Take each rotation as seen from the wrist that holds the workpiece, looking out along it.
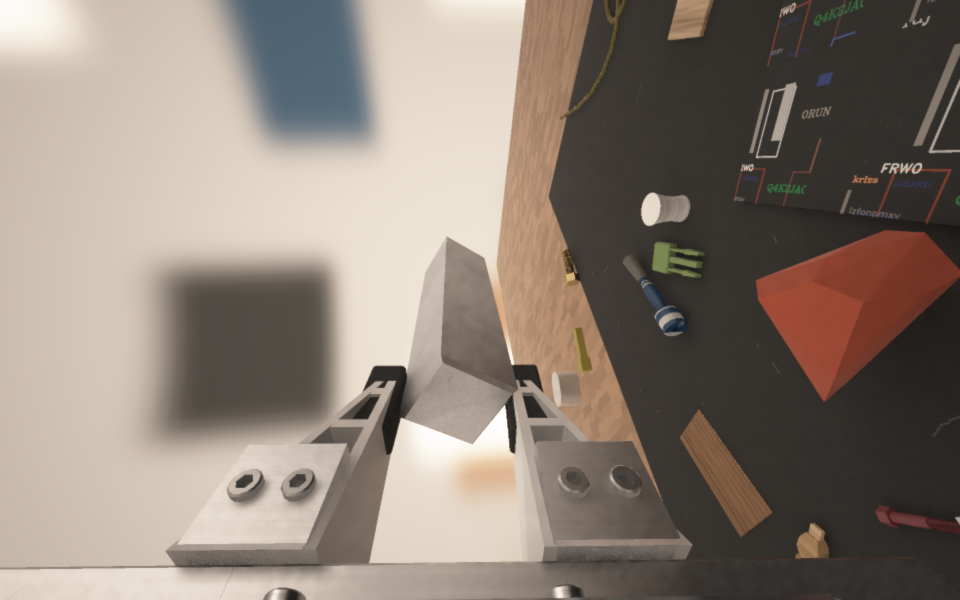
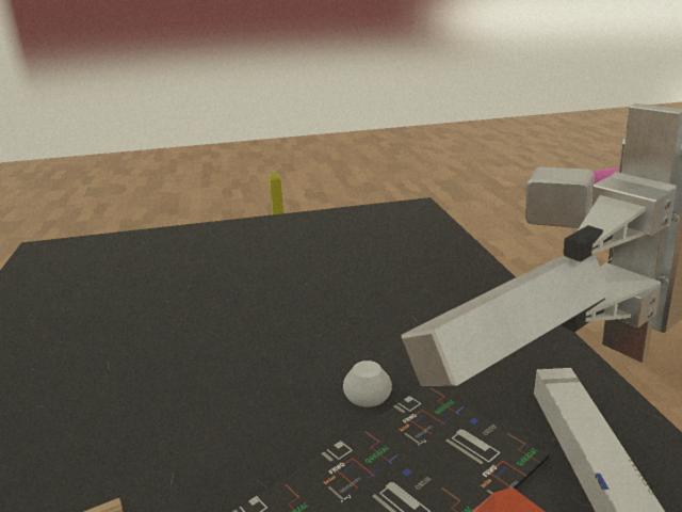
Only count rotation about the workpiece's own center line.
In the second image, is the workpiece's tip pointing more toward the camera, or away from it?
toward

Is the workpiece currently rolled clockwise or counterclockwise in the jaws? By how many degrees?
32.0 deg clockwise

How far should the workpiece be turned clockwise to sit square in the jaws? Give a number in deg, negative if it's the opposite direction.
-32.0
